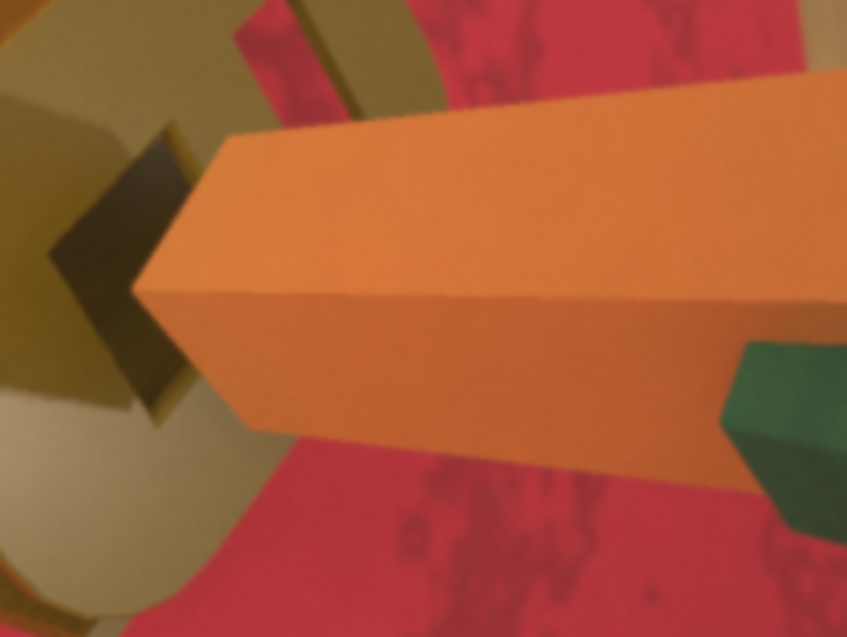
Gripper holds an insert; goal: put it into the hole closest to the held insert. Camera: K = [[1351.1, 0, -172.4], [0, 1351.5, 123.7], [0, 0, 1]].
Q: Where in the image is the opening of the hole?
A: [165, 270]

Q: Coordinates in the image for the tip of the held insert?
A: [238, 281]

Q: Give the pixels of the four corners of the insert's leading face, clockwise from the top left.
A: [228, 136], [333, 273], [248, 428], [131, 290]

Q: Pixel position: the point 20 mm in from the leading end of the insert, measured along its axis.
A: [425, 282]

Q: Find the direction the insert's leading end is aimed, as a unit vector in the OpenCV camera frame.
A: [-0.52, 0.09, 0.85]

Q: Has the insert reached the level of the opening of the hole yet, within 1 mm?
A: no

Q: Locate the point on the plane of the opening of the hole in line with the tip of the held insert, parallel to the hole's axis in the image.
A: [166, 280]

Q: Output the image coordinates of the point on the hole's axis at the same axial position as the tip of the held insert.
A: [237, 270]

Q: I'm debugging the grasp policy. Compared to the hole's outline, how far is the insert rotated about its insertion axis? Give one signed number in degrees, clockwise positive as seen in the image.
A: -9°

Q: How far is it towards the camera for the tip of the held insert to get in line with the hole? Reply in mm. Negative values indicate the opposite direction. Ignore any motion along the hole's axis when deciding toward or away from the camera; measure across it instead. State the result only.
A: +0.1

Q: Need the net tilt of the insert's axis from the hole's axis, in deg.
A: 0°
